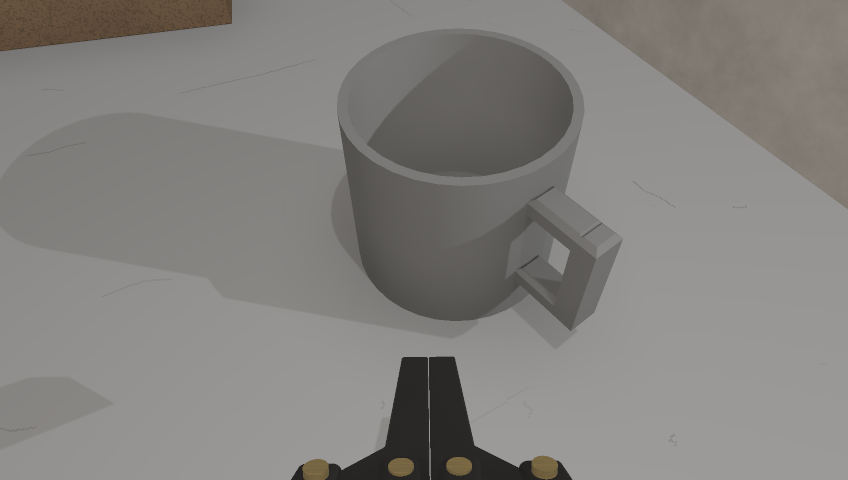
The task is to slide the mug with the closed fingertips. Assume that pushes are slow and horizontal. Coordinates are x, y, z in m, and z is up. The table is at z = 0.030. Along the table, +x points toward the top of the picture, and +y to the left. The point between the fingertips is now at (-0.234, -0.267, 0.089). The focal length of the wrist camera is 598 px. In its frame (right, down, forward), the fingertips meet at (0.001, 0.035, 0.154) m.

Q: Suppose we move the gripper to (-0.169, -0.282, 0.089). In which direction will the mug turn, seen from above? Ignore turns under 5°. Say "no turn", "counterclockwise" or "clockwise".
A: no turn

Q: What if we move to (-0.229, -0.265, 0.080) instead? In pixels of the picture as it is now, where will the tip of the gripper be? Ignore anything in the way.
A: (421, 374)

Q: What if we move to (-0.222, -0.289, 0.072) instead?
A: (505, 364)

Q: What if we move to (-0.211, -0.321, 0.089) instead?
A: (621, 299)

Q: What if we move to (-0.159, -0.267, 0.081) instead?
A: (427, 188)

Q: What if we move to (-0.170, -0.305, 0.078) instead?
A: (538, 215)

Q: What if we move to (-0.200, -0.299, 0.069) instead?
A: (527, 306)

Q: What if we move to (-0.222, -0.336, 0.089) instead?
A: (686, 333)
